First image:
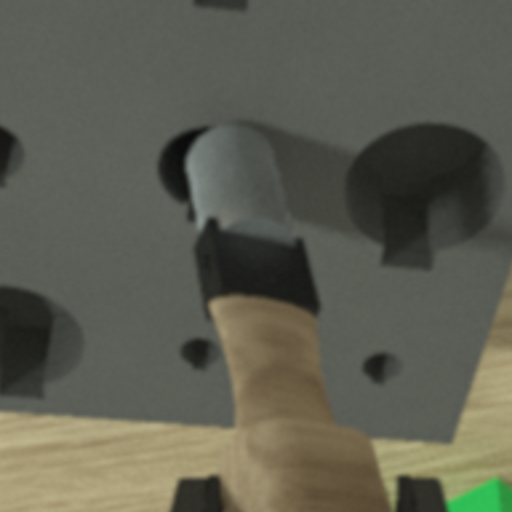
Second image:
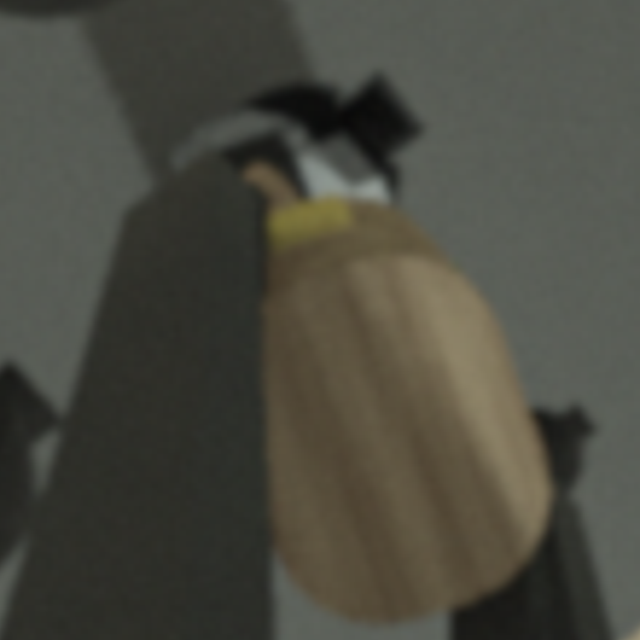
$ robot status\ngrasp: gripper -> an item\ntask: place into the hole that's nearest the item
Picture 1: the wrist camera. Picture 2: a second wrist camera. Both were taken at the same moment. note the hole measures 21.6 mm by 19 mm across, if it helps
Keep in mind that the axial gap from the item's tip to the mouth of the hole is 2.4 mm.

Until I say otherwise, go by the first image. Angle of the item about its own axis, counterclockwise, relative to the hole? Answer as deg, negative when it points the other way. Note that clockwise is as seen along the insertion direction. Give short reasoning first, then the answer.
Across its tip, its midline runs from (192, 149) to (267, 169)
Matched to the hole, that would run from (189, 160) to (270, 158)
So it's rolled about 18° clockwise
Answer: -18
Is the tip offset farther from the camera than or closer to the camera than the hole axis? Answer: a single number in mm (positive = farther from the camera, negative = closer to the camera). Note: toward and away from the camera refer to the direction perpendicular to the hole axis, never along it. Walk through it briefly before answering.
The first image: tip at (230, 159), hole at (210, 171)
The second image: tip at (247, 192), hole at (302, 179)
Let g be the gap along the axis, d the offset away from the first image's camera, and s the offset to the right in the first image
s ≈ 3.6 mm
In the first image it looks -2.6 mm out along the axis: 0.63 g + 0.78 d - 0.01 s = -2.6
In the second image it looks -5.2 mm across the axis (right is positive): 1.0 d = -5.2
Solving: g = 2.4 mm, d = -5.2 mm
Answer: -5.2
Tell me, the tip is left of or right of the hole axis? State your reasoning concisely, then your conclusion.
Tip at (230, 159), hole at (210, 171)
Gap along the axis ≈ 2.4 mm
Pushed straight in, it lands at (230, 151)
Its miss has a component of 18.6 px right
Scale that way ≈ 5.18 px/mm
Offset = 18.6 / 5.18 = 3.6 mm
Answer: Right
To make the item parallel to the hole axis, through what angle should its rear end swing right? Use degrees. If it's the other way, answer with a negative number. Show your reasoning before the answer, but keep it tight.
Tip at (230, 159)
50 mm back along its center line: (272, 352)
If it were straight, that would be at (218, 353)
The difference has a component of 53.4 px right
At about 5.99 px/mm, that's 53.4 / 5.99 = 8.9 mm
Its rear end leans asin(8.9 / 50) = 10° that way, so its tip points left
Answer: -10
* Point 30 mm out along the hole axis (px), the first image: (202, 279)
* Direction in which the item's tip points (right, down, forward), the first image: [-0.18, -0.81, 0.56]
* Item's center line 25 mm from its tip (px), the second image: (273, 239)
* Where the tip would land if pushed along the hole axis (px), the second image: (242, 185)
